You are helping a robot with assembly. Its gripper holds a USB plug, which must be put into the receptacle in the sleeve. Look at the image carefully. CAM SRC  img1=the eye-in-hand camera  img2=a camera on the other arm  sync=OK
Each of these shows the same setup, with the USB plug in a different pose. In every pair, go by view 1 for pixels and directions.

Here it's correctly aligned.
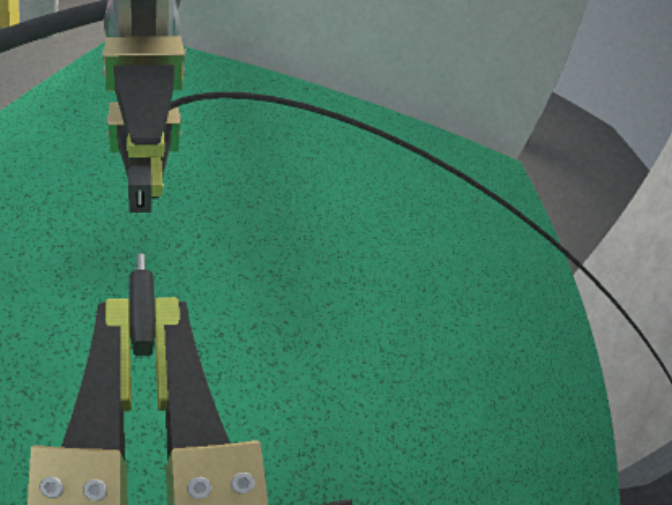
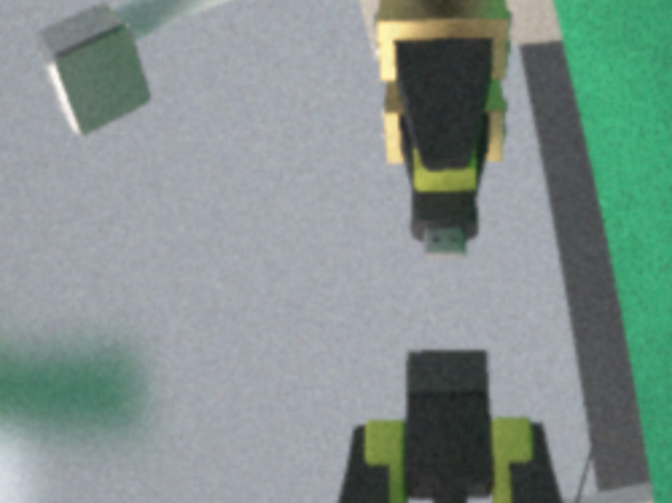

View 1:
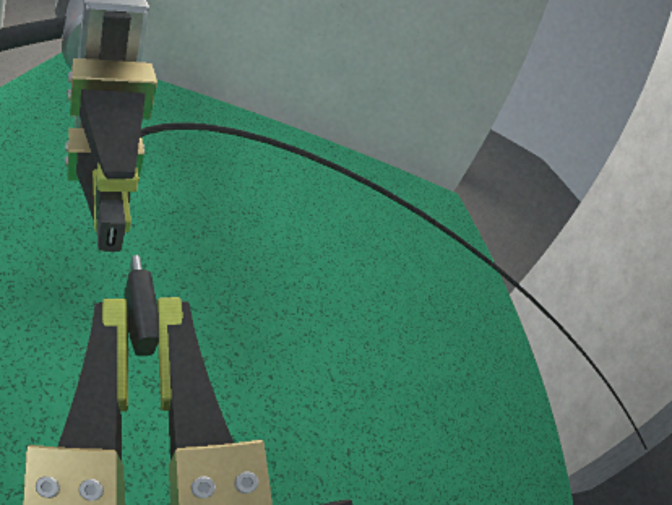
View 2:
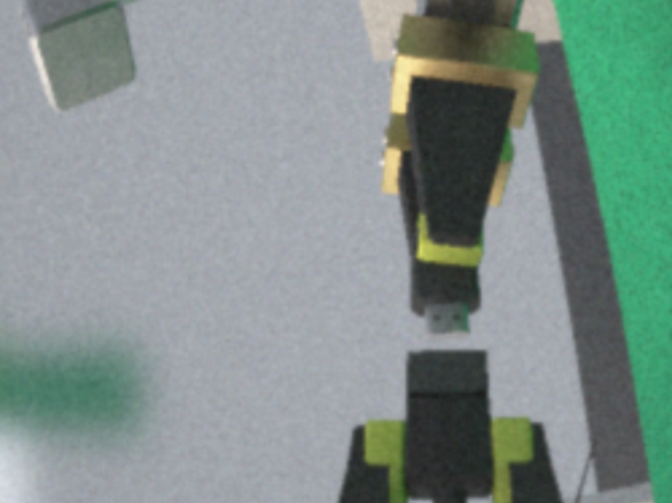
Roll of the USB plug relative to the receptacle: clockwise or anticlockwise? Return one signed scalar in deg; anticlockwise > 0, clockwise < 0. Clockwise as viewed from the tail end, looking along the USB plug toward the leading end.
-1.5

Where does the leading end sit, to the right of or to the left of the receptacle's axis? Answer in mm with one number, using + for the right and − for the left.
6

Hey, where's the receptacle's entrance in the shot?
(111, 237)

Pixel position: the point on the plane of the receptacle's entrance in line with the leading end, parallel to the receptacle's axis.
(130, 238)

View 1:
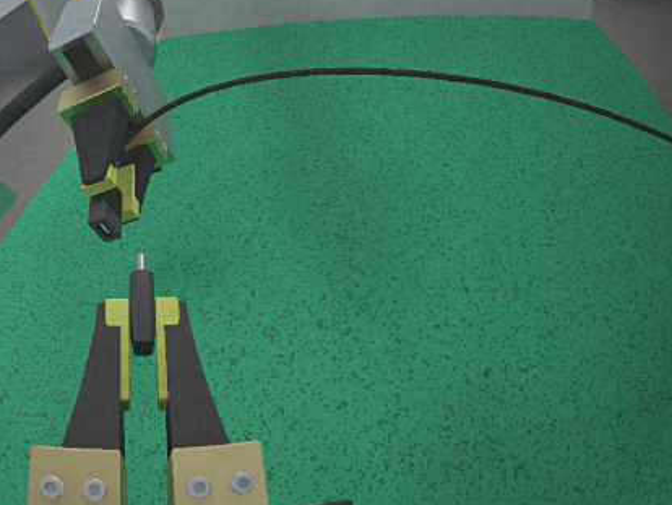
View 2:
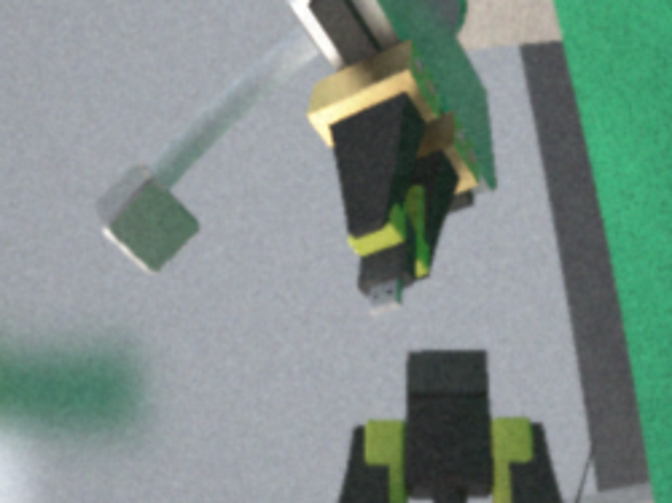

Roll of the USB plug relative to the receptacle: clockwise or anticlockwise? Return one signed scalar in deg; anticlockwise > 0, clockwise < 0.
-25.4

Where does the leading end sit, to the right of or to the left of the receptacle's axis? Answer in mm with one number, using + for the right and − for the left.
12

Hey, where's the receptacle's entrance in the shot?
(104, 230)

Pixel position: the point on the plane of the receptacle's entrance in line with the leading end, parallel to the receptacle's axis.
(140, 190)

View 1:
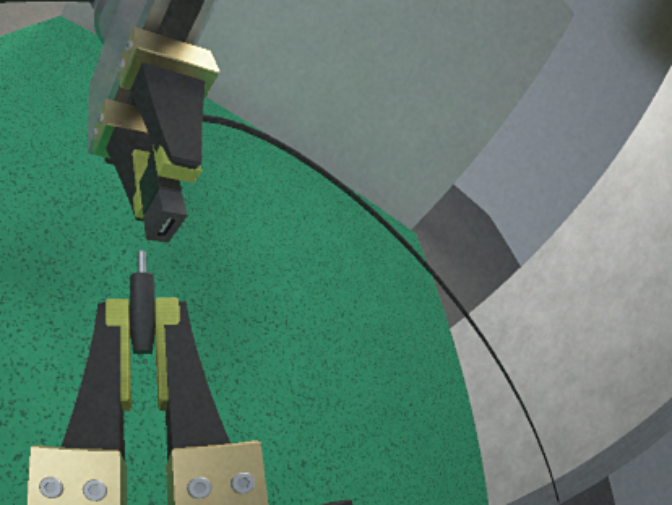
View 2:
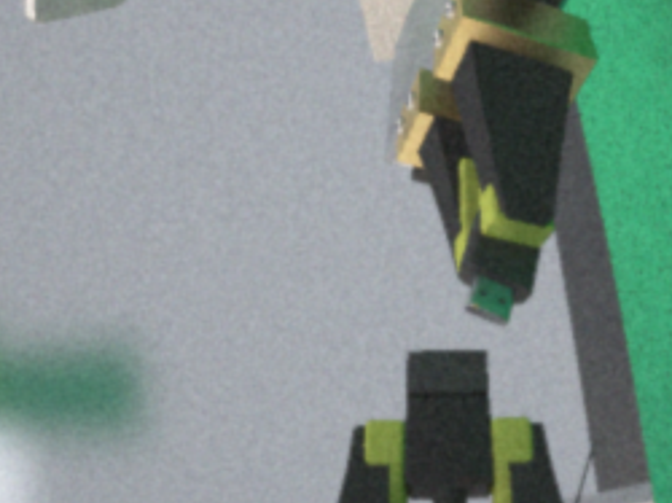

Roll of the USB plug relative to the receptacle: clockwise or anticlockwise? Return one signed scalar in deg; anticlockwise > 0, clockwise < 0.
20.9

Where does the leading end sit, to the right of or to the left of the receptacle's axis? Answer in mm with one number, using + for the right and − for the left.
-8

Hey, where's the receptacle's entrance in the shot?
(166, 227)

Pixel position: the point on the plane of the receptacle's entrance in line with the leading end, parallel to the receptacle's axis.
(140, 238)

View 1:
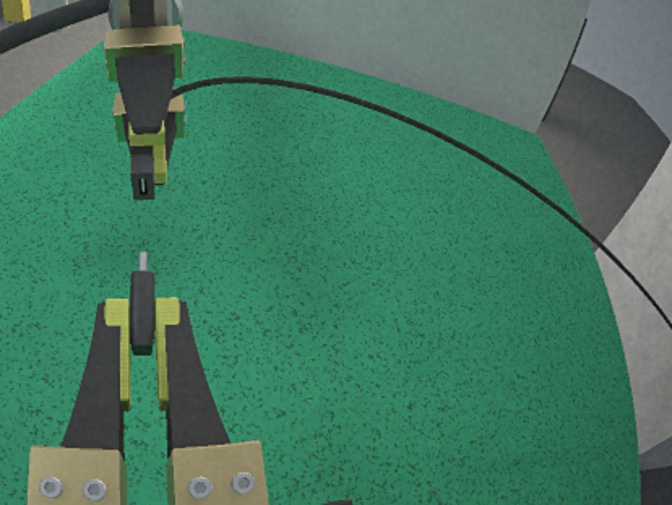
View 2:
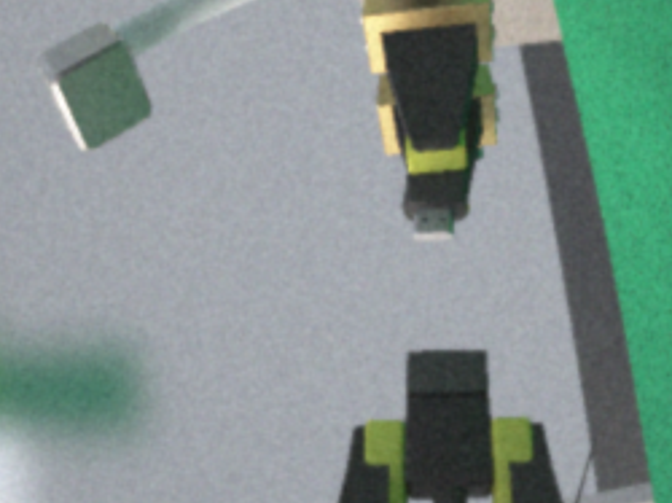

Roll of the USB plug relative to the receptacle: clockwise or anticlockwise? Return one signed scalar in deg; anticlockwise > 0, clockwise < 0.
-4.1

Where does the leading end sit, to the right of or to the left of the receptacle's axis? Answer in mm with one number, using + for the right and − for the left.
0

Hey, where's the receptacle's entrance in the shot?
(143, 187)

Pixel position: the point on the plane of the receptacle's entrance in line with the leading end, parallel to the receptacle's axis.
(142, 182)
